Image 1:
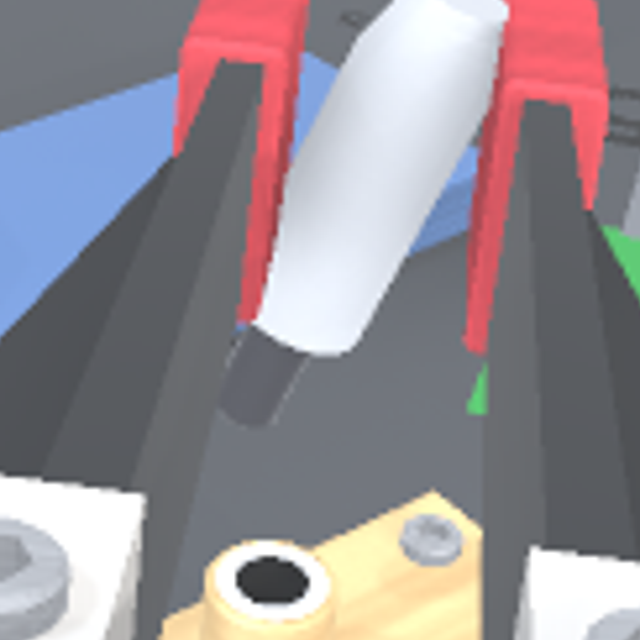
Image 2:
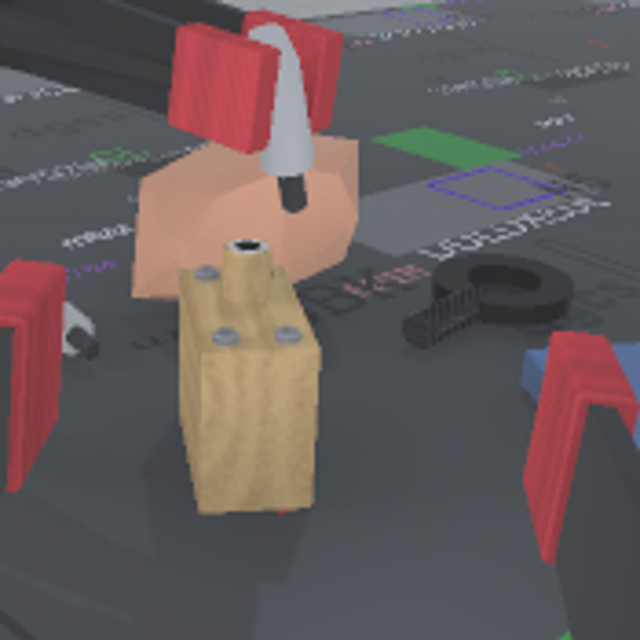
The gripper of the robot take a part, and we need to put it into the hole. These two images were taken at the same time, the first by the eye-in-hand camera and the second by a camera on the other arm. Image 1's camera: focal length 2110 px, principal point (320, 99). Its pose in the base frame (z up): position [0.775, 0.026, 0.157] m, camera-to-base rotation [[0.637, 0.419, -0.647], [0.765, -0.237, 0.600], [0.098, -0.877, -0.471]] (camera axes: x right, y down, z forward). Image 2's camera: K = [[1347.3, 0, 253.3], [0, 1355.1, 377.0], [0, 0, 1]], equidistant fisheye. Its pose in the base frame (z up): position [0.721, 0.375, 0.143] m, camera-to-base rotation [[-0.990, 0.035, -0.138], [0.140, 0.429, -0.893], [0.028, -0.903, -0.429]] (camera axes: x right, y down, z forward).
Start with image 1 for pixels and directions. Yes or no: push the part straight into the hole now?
No. Tilt the part's tail end 19 deg left, pivoting on its tip. Move the part 3.9 mm right and 8.9 mm toward the camera. Then slide it straight in.
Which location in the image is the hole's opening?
(272, 581)
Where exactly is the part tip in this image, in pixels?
(239, 411)
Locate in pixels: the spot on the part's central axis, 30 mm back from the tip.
(402, 111)
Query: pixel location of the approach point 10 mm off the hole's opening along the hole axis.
(283, 479)
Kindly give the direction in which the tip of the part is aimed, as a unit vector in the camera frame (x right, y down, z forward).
[-0.41, 0.80, 0.44]
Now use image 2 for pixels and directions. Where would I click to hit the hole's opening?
(248, 246)
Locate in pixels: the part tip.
(295, 207)
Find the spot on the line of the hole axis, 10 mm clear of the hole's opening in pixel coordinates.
(249, 200)
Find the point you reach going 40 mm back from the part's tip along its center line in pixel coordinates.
(266, 34)
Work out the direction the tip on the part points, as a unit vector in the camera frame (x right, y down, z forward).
[0.15, 0.75, 0.65]
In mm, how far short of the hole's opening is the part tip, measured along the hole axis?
9.3 mm
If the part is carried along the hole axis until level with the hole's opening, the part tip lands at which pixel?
(293, 250)
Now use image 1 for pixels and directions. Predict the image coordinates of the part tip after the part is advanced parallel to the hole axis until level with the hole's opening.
(230, 503)
